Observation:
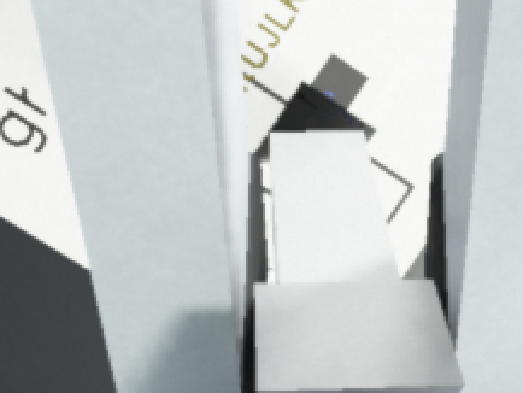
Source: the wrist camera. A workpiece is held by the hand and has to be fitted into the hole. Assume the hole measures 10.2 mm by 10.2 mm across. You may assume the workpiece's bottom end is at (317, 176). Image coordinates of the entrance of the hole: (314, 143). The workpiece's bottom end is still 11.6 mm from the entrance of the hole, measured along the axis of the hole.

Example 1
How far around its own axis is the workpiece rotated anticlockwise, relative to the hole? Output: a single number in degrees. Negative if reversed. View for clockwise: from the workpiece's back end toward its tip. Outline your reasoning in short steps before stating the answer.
Across its tip, its midline runs from (270, 177) to (363, 175)
Matched to the hole, that would run from (278, 151) to (354, 201)
So it's rolled about 36° anticlockwise
Answer: 36
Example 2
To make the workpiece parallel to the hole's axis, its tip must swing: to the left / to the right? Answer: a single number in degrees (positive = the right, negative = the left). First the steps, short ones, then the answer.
Tip at (317, 176)
50 mm back along its center line: (342, 352)
If it were straight, that would be at (408, 296)
The difference has a component of 64.2 px to the left
At about 12.36 px/mm, that's 64.2 / 12.36 = 5.2 mm
Its back end leans asin(5.2 / 50) = 6° that way, so its tip points to the right
Answer: -6
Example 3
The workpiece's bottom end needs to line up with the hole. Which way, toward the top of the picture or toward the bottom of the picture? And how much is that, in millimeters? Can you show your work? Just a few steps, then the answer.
Tip at (317, 176), hole at (314, 143)
Gap along the axis ≈ 11.6 mm
Pushed straight in, it lands at (302, 157)
Its miss has a component of 13.1 px toward the bottom of the picture
Scale that way ≈ 8.79 px/mm
Offset = 13.1 / 8.79 = 1.5 mm
Answer: Up, 1.5 mm
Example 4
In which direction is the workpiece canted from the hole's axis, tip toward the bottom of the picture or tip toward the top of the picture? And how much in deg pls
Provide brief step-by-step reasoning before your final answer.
Tip at (317, 176)
50 mm back along its center line: (342, 352)
If it were straight, that would be at (408, 296)
The difference has a component of 54.3 px toward the bottom of the picture
At about 12.07 px/mm, that's 54.3 / 12.07 = 4.5 mm
Its back end leans asin(4.5 / 50) = 5° that way, so its tip points toward the top of the picture
Answer: Up, 5 deg
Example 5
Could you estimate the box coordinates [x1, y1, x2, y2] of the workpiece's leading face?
[269, 130, 363, 222]
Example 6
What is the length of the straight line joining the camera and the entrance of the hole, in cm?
20.0 cm
